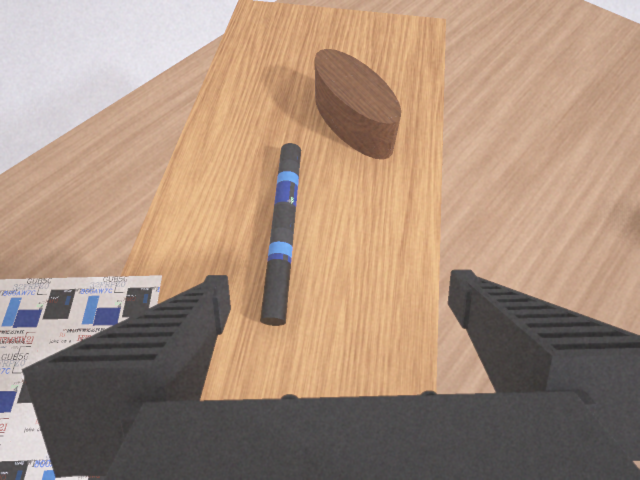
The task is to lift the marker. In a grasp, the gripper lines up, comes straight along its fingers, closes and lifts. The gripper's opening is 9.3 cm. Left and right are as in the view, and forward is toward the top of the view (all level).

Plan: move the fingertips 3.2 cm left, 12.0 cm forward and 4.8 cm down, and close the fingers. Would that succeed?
No.

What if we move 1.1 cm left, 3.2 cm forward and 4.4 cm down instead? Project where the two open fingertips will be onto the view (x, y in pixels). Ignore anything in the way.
(230, 268) and (399, 264)

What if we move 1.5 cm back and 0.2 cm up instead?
(224, 324) and (455, 318)

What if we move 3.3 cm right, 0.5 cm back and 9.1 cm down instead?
(312, 359) and (466, 355)

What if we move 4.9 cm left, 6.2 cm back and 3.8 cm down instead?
(116, 460) and (333, 454)
